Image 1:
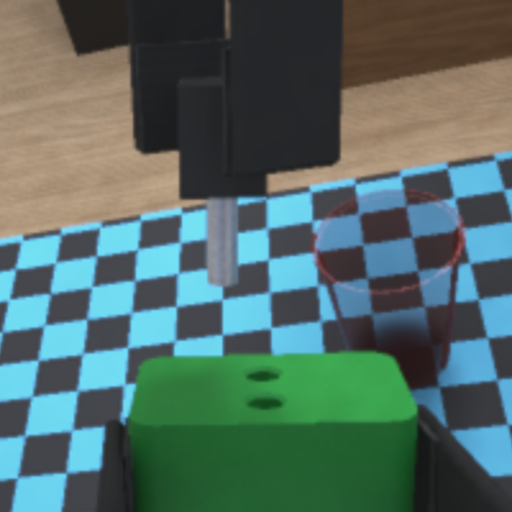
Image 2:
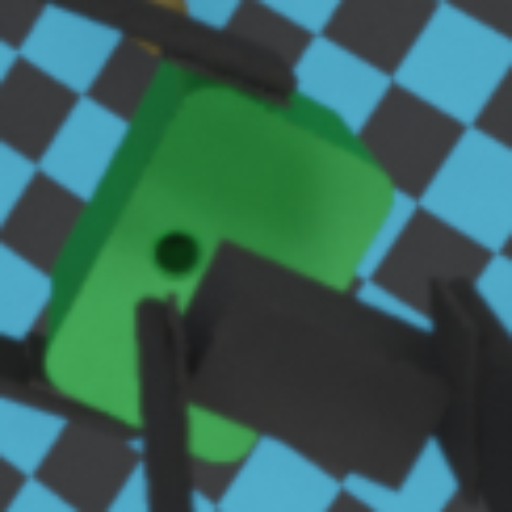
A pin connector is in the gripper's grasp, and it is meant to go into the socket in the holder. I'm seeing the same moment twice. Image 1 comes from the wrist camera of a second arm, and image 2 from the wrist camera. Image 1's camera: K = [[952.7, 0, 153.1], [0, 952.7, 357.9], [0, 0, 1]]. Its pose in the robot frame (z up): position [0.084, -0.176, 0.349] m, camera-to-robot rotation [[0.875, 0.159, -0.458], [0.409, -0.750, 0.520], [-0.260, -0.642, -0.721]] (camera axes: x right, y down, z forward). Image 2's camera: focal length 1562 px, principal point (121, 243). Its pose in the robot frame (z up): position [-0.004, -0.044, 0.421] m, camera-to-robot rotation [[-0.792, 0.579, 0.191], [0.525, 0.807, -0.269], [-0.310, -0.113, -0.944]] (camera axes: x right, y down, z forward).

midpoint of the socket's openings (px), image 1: (263, 386)
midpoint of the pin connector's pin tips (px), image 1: (221, 273)
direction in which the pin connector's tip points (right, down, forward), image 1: [0.03, 0.95, 0.32]
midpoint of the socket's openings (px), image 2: (217, 275)
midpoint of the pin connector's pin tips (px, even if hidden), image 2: (279, 287)
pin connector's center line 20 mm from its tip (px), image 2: (304, 353)
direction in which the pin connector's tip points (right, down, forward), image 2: [-0.04, -0.32, 0.95]
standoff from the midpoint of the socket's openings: 19.1 mm
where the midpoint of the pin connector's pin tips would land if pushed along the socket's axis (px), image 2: (261, 241)
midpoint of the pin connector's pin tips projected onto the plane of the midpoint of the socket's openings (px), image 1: (224, 381)
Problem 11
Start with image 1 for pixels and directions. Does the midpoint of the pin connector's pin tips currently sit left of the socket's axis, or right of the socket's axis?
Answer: left
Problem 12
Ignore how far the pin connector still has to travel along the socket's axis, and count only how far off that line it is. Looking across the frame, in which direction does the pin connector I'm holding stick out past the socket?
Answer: To the left.
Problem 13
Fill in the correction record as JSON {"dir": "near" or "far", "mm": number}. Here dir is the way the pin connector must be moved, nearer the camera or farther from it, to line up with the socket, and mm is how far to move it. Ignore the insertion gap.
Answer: {"dir": "near", "mm": 2.8}
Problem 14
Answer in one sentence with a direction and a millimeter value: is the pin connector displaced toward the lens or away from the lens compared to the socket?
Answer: It is displaced 2.8 mm away from the lens.
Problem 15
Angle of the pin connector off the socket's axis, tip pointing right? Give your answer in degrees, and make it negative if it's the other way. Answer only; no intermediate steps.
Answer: -1.3
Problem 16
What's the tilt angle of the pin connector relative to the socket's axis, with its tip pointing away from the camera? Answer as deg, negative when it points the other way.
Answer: -1.5
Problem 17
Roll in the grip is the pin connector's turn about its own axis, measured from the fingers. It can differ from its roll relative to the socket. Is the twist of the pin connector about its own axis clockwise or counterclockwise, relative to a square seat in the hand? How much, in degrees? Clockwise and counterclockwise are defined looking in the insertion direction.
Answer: 28.7° clockwise
